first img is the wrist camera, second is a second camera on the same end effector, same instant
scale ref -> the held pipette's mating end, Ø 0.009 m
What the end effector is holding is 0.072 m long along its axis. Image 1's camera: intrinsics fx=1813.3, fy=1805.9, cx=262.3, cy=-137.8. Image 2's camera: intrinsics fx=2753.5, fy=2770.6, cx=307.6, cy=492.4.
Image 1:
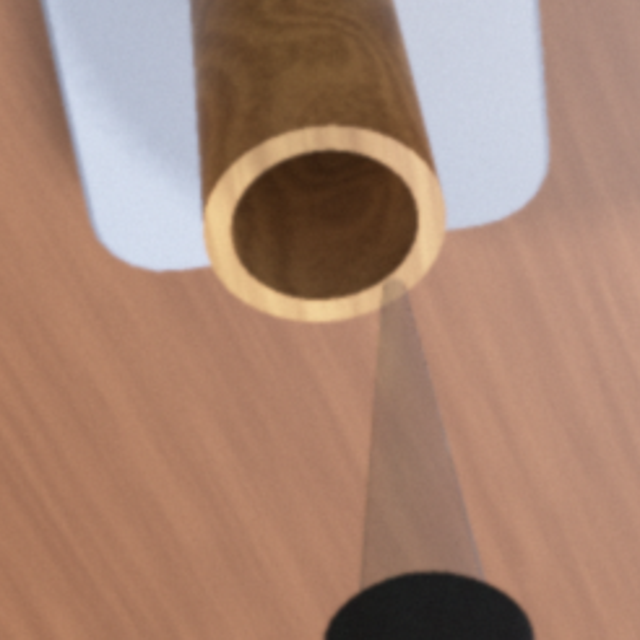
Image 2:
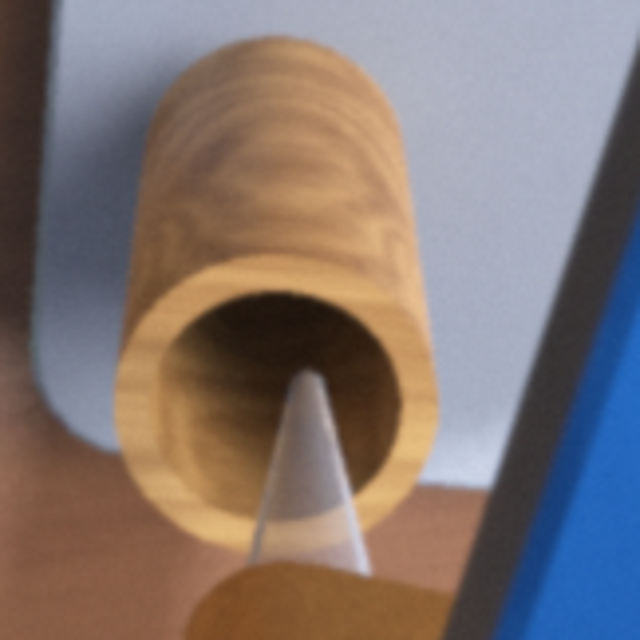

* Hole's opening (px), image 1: [325, 226]
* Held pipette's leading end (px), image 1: [394, 286]
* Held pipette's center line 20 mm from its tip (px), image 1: [412, 479]
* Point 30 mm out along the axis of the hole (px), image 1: [368, 508]
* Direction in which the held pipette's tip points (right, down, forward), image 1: [0.00, -0.46, 0.89]
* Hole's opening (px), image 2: [276, 408]
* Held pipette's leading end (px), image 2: [306, 385]
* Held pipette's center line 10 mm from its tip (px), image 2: [306, 468]
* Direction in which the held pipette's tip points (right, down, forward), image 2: [0.00, -0.49, 0.87]
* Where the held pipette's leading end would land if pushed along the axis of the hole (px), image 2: [305, 340]
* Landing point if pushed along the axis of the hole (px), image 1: [382, 230]
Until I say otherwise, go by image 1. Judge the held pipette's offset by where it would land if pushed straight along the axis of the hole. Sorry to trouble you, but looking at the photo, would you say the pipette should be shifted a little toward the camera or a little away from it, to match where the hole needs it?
toward
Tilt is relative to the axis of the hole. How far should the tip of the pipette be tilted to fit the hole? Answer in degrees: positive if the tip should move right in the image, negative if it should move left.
-4°
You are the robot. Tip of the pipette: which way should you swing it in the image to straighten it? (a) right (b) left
b
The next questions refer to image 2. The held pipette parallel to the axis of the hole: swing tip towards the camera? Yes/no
No
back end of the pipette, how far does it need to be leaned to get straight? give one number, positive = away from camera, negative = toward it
-4°
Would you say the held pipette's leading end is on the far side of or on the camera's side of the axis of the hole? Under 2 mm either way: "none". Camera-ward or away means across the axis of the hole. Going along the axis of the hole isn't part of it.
Camera's side
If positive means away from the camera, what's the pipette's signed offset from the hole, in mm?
-4.5 mm
